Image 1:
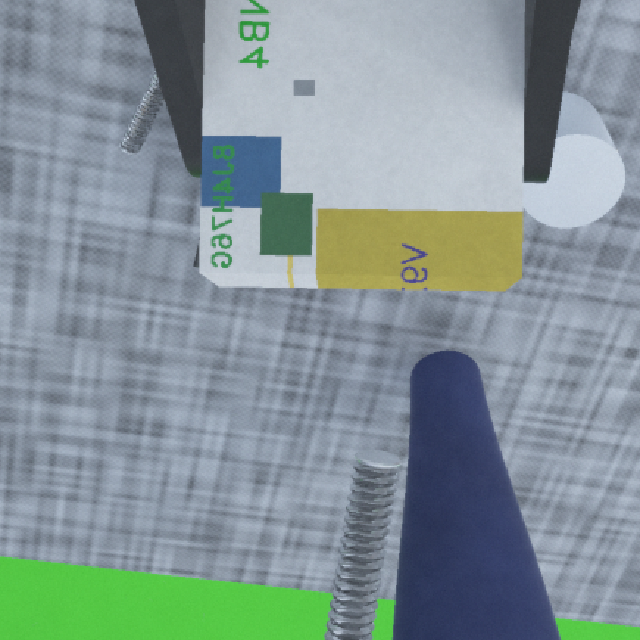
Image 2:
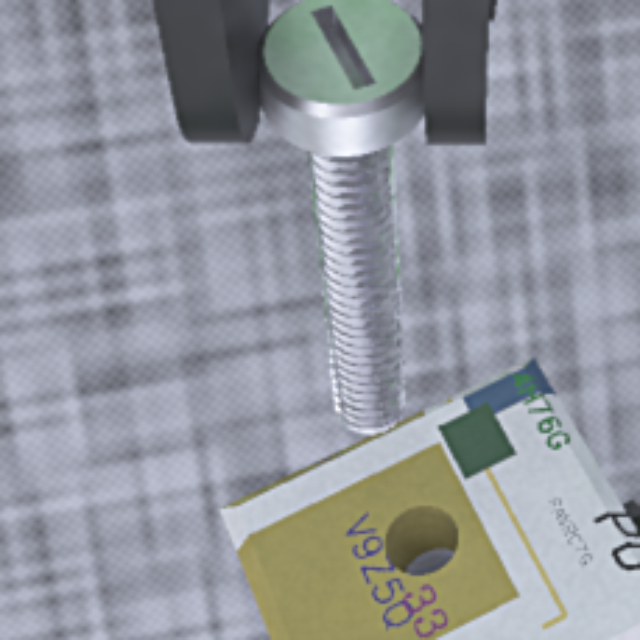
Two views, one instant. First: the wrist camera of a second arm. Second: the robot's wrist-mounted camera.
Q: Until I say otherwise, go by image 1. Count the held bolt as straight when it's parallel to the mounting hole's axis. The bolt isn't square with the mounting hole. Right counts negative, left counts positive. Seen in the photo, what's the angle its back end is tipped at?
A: 9°

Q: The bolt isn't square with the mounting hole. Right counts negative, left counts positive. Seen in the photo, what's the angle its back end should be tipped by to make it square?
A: -9°

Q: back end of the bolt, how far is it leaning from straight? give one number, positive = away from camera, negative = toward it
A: -3°
